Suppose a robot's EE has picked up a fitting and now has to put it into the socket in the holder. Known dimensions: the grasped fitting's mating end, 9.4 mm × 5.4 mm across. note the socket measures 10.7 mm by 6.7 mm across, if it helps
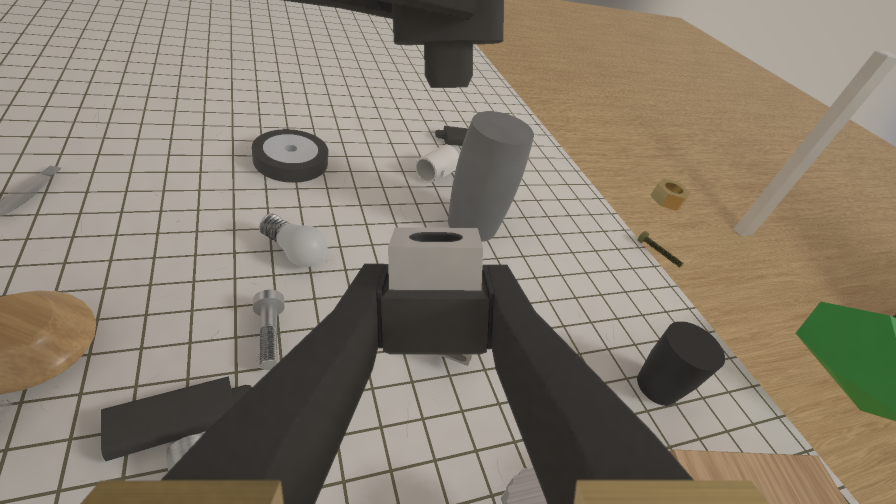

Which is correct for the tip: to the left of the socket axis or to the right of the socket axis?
Right

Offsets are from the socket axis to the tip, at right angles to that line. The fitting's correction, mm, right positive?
-2.4 mm

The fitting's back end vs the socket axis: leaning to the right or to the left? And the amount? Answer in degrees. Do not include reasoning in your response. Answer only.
Left, 2°

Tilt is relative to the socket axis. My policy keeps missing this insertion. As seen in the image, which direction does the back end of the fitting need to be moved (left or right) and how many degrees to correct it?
Right, 2 degrees

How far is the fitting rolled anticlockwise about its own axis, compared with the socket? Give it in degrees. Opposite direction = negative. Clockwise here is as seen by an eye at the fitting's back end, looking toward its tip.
3

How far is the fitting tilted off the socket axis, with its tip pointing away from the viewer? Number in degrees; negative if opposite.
0

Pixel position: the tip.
(449, 87)

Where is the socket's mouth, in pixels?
(435, 236)

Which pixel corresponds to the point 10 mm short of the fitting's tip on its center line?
(448, 31)

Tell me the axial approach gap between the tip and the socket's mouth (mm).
30.2 mm

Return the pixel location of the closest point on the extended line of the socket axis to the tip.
(436, 87)

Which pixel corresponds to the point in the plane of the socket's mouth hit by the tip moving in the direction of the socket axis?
(447, 236)
